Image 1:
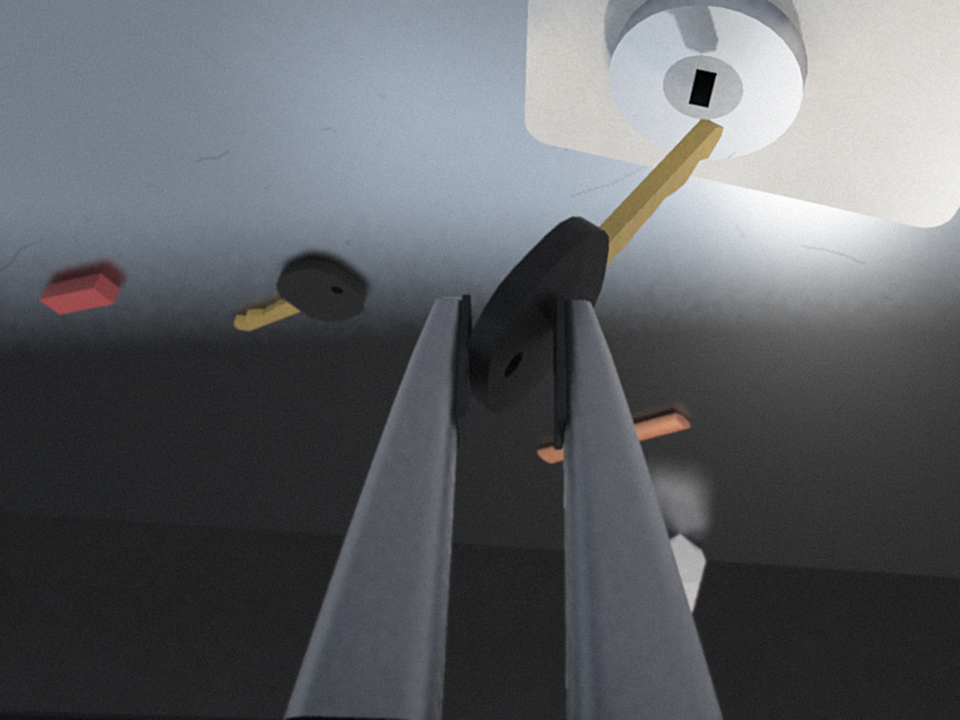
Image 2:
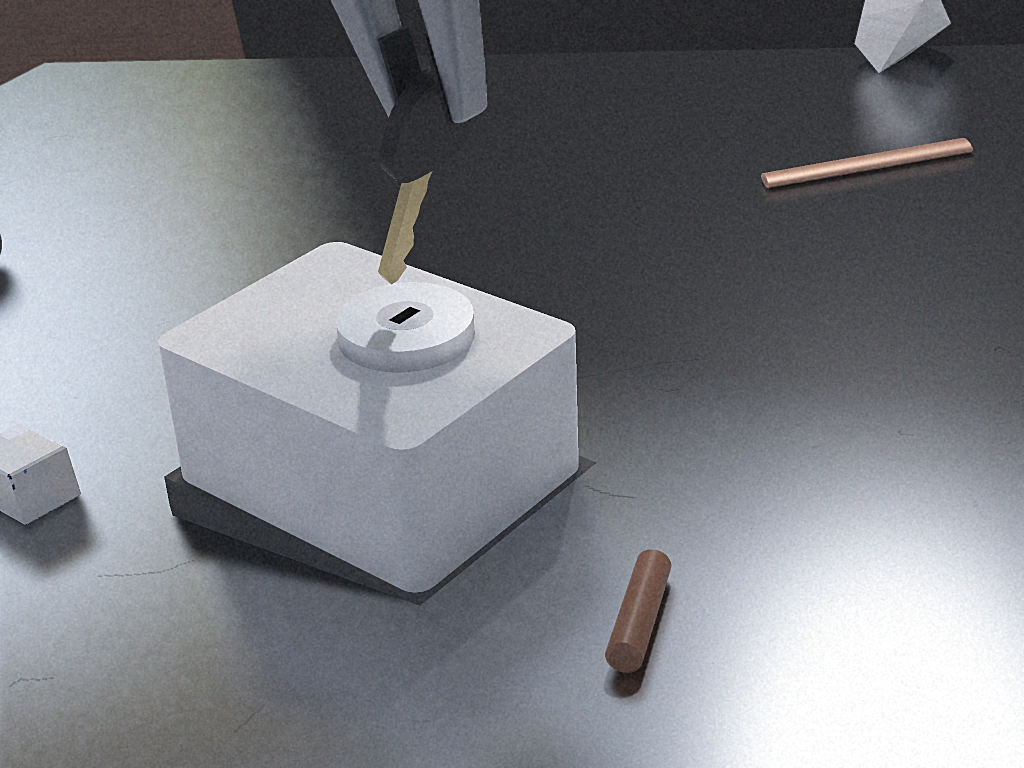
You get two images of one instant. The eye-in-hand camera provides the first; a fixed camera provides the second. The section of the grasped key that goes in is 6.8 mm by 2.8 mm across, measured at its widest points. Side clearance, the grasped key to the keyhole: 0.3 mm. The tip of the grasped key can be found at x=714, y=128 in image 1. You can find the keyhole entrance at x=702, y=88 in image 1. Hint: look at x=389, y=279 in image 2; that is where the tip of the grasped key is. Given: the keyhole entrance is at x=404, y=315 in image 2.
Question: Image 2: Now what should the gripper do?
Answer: Swing the grasped key's back end 15 degrees left and 15 degrees away from the camera, pivoting on its tip. Shift the grasped key 2.5 mm right and 2.4 mm toward the camera. Then slide it straight in.
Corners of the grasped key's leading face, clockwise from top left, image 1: x=708, y=119, x=723, y=127, x=721, y=136, x=706, y=128
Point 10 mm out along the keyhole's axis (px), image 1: x=690, y=131
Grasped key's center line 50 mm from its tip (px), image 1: x=515, y=342
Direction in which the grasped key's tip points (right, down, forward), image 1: [0.63, -0.67, 0.40]
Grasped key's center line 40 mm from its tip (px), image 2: x=428, y=137
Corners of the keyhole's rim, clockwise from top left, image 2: x=388, y=320, x=410, y=306, x=421, y=310, x=399, y=324
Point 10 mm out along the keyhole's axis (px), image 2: x=401, y=276
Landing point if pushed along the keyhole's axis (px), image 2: x=392, y=311
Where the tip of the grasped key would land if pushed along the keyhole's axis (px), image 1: x=724, y=92
